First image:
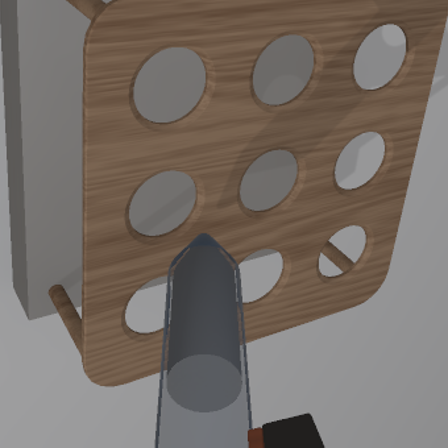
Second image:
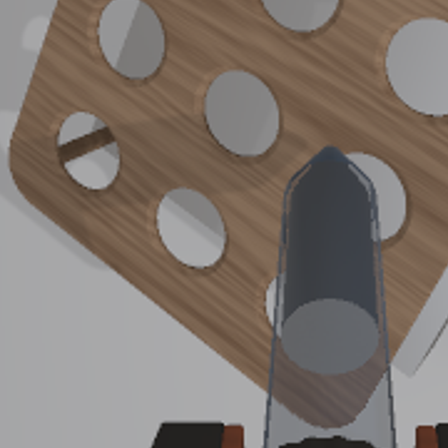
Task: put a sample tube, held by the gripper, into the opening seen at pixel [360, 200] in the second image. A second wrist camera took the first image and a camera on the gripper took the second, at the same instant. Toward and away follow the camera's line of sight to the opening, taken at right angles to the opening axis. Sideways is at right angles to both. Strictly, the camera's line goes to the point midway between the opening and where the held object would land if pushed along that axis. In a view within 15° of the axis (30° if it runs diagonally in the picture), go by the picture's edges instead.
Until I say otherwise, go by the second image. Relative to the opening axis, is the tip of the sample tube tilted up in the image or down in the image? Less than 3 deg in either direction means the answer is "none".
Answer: up
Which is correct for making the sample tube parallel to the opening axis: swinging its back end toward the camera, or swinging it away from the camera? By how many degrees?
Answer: away, 11 deg
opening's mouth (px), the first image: [166, 206]
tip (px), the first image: [204, 240]
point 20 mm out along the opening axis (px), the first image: [204, 249]
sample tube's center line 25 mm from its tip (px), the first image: [204, 301]
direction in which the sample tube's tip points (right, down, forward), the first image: [0.01, -0.41, 0.91]
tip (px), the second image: [330, 154]
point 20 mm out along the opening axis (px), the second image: [315, 236]
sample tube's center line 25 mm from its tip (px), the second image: [330, 233]
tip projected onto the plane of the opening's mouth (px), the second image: [343, 145]
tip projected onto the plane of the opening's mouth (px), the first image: [192, 227]
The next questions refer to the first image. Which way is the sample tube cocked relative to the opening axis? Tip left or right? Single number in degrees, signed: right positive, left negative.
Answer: 22
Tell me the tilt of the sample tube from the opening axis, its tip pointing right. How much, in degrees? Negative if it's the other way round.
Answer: 22
